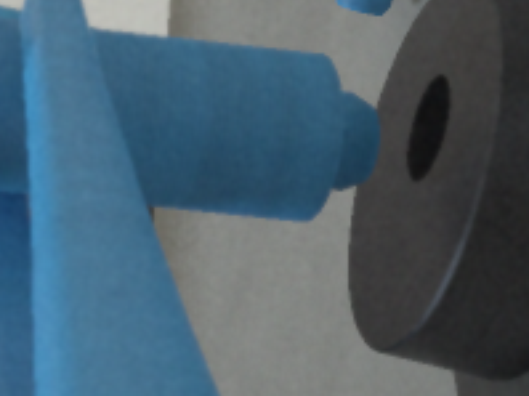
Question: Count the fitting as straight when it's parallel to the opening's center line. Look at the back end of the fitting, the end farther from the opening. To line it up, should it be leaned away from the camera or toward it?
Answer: Away
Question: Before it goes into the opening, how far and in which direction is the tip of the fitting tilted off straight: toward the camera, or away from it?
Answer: 8° away from the camera
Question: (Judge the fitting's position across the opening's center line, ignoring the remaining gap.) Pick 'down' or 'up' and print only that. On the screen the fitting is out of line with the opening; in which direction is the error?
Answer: down
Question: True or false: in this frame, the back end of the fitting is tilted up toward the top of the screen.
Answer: False
